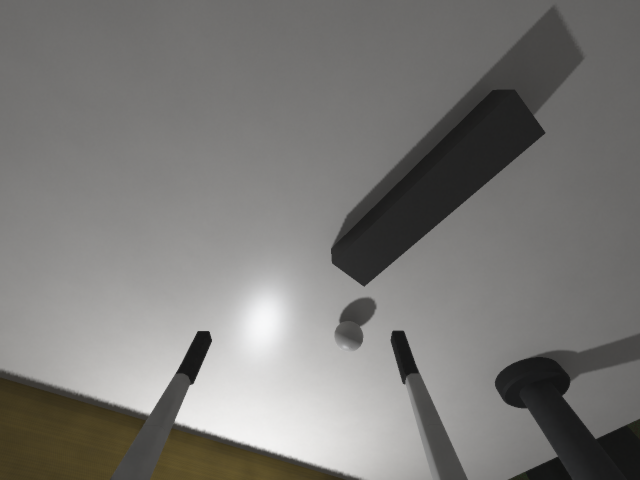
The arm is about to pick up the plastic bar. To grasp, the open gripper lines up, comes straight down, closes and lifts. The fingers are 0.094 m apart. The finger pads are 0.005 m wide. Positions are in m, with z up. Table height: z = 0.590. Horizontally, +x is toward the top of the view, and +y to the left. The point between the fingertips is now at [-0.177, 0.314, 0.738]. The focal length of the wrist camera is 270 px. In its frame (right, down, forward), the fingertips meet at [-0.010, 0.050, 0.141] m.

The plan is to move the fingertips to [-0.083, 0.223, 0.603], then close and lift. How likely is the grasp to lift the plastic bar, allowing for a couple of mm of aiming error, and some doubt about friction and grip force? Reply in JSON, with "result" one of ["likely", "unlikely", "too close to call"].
{"result": "unlikely"}

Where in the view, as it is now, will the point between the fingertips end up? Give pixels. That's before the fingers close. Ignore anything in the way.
[422, 117]

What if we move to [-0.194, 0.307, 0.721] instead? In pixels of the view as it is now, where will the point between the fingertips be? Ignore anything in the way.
[316, 333]

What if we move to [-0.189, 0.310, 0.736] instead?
[309, 348]
